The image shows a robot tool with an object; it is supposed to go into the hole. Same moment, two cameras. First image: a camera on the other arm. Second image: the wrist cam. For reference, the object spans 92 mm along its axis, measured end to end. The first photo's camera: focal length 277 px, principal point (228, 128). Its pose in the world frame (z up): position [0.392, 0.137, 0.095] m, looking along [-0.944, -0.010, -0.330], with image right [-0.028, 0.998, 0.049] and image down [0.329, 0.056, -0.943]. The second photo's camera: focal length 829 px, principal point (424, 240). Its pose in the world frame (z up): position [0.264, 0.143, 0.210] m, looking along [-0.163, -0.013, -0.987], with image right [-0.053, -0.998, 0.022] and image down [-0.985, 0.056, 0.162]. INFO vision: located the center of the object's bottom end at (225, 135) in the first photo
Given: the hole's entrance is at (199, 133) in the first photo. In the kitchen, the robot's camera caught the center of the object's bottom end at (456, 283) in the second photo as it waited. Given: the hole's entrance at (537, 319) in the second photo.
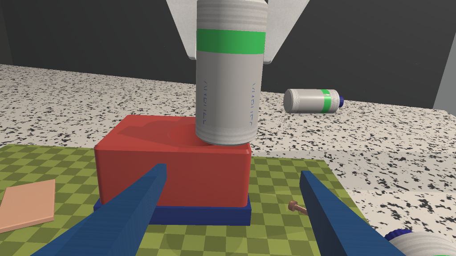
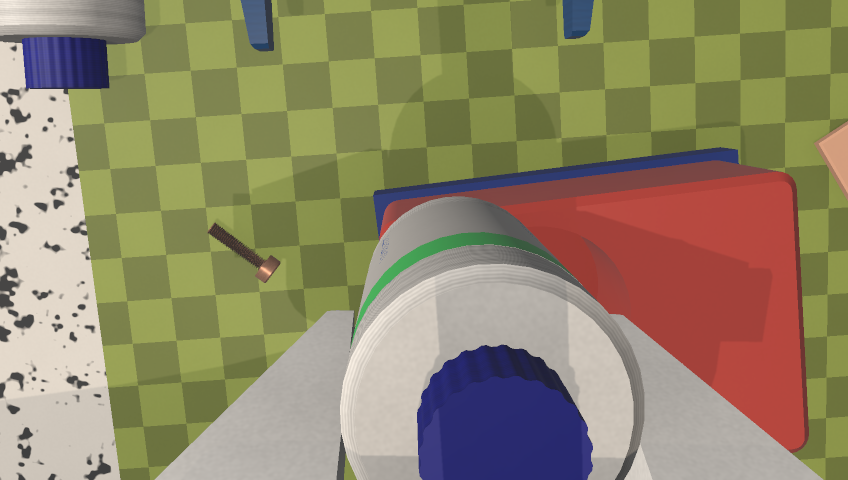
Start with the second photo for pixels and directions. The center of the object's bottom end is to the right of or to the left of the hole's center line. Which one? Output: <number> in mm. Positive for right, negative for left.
-18.8
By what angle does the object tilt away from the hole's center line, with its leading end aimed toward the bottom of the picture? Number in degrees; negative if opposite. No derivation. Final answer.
0
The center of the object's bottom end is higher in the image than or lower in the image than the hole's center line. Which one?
higher
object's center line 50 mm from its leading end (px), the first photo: (229, 56)
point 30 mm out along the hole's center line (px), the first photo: (200, 90)
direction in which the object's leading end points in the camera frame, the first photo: [-0.05, 0.94, 0.33]
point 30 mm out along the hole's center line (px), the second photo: (561, 359)
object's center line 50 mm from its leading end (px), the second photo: (474, 349)
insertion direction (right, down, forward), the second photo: [-0.02, -0.16, 0.99]
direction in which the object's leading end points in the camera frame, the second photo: [-0.02, -0.16, 0.99]
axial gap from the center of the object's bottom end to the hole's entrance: 3.8 mm
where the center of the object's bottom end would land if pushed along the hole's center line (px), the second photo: (455, 279)
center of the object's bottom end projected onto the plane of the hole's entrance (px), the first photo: (225, 140)
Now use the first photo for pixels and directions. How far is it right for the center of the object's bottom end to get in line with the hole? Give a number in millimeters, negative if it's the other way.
-17.5
